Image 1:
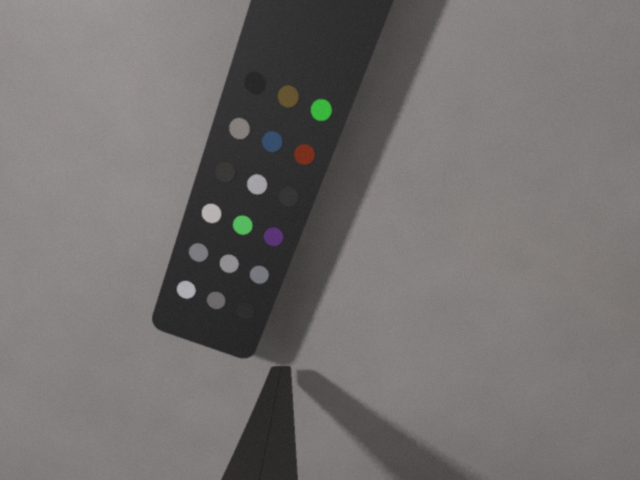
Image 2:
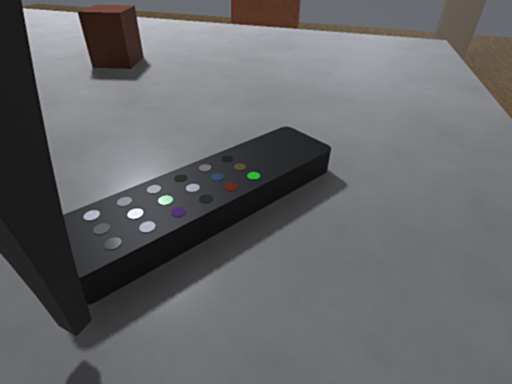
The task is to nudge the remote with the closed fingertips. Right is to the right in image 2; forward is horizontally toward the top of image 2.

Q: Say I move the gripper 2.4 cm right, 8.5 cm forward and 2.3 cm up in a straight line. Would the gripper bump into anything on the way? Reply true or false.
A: true
